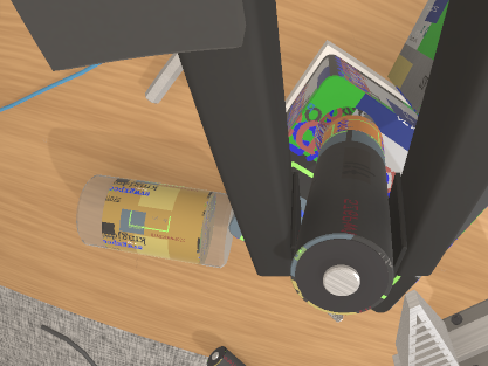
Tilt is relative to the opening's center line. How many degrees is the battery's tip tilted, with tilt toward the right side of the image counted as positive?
5°

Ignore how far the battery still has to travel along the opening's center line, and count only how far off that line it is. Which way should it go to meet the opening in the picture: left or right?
Left

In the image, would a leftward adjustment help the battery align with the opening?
Yes

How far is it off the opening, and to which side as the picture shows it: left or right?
1.6 mm to the right
